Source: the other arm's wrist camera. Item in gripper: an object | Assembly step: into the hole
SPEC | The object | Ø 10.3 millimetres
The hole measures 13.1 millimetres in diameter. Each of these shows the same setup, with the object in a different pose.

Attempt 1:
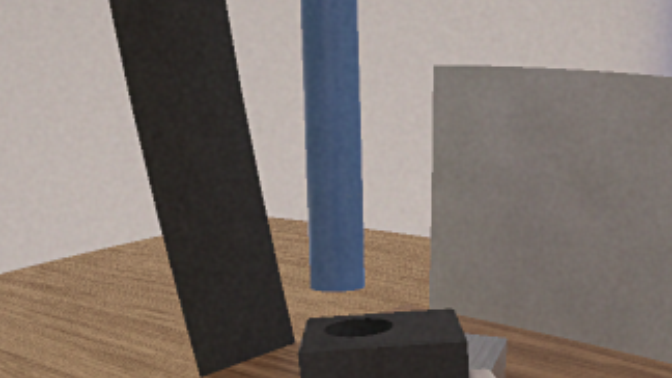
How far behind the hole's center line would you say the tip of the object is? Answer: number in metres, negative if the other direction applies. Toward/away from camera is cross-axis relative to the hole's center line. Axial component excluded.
0.003

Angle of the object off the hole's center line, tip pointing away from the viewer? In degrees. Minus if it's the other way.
-2
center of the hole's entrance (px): x=358, y=327
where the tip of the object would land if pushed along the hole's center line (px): x=340, y=324

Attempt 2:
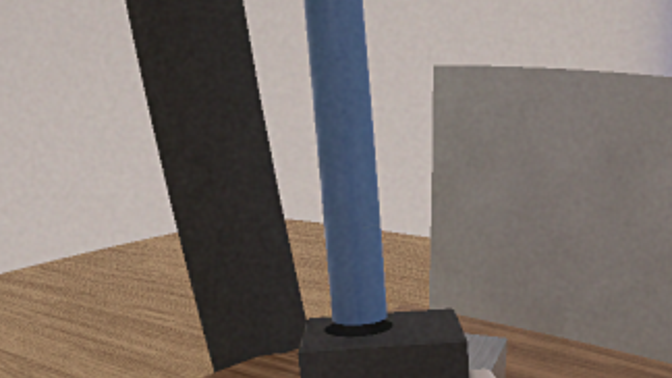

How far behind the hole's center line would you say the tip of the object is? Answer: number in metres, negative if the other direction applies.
0.000

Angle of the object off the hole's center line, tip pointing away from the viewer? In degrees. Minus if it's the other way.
0
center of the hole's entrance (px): x=358, y=327
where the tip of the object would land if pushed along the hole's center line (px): x=360, y=327

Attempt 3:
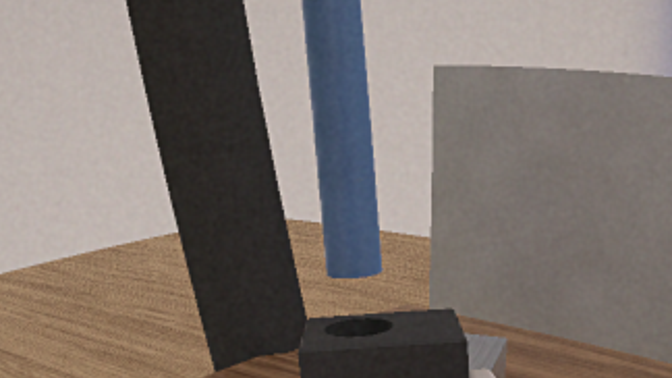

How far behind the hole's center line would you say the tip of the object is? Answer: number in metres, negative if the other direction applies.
0.000

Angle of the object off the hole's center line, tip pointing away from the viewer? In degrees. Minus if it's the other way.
0
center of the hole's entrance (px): x=358, y=327
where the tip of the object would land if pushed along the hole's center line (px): x=358, y=327

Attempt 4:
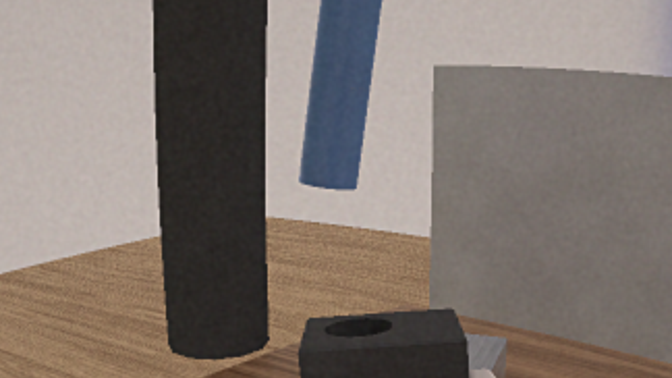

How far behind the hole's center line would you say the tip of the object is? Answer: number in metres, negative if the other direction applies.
-0.004

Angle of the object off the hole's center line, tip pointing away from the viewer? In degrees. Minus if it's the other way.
4
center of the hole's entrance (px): x=358, y=327
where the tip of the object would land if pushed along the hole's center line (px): x=340, y=333

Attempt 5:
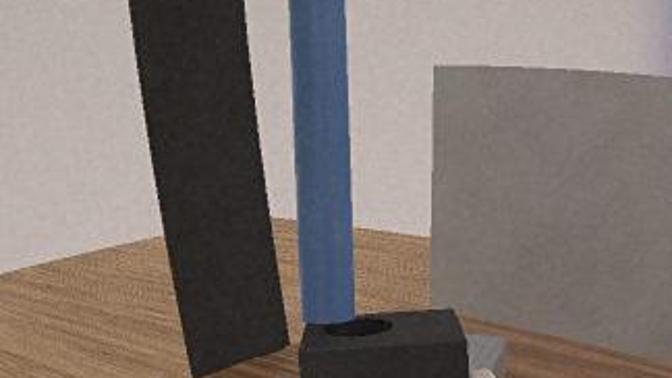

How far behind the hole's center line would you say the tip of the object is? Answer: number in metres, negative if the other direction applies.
0.001

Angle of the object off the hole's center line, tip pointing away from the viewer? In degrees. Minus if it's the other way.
-4
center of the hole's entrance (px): x=358, y=327
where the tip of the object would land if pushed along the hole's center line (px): x=329, y=327

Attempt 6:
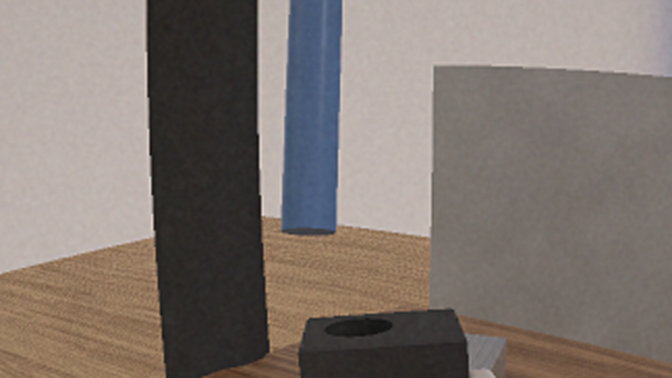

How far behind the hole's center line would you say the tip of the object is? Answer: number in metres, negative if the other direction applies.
0.002

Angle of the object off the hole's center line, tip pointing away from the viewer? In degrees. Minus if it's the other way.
-17
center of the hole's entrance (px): x=358, y=327
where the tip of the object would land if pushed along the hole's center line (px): x=317, y=327

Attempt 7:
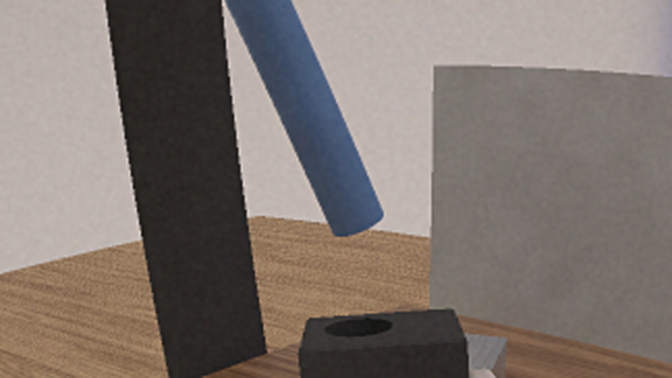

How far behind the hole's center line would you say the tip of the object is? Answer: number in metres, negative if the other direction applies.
0.003

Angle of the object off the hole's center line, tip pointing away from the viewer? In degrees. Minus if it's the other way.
13
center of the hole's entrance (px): x=358, y=327
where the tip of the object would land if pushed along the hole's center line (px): x=365, y=322

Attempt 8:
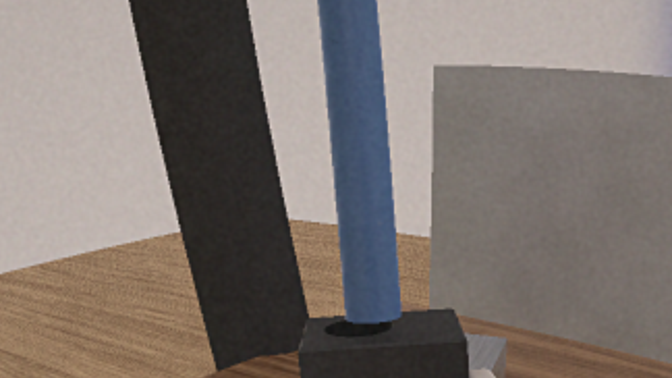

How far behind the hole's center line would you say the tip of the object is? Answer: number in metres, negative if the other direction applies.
-0.003

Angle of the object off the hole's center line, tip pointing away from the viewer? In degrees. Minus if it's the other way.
-2
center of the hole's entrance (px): x=358, y=327
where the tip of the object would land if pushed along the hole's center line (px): x=374, y=330
